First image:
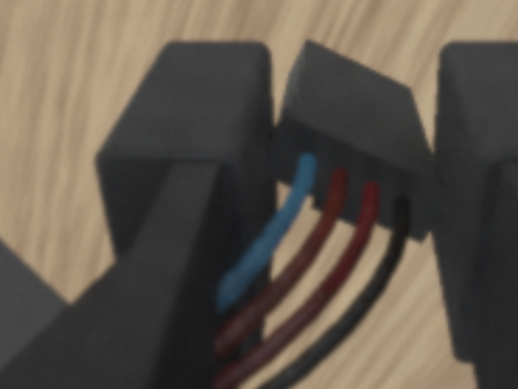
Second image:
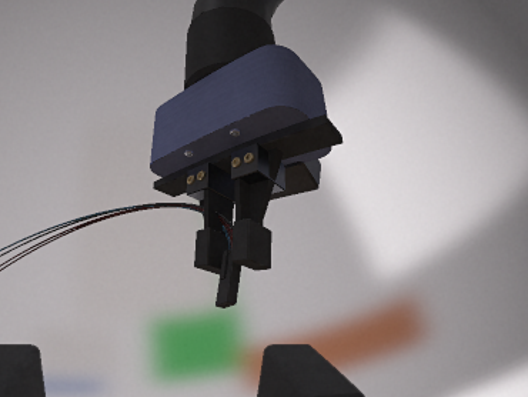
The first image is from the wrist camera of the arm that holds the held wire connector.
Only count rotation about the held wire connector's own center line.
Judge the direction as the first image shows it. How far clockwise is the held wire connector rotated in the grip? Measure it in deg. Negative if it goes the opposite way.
+26.5
